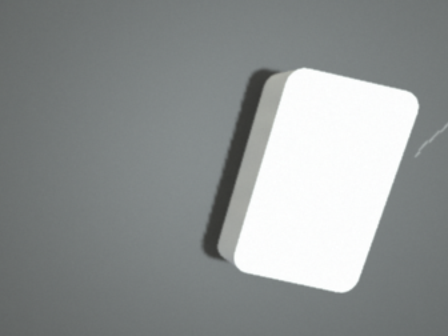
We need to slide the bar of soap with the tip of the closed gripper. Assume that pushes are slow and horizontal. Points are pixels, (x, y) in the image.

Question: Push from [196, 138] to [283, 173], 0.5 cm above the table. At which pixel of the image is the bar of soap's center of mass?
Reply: [310, 182]

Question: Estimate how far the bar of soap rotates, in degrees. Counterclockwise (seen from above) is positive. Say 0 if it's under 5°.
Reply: 0
